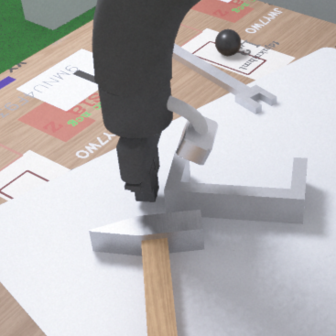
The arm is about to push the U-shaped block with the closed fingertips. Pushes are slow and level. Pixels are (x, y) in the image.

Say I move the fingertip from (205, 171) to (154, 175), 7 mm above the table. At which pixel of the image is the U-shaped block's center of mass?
(236, 193)

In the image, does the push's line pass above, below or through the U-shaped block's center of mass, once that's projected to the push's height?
Above it

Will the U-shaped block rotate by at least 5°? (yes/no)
yes
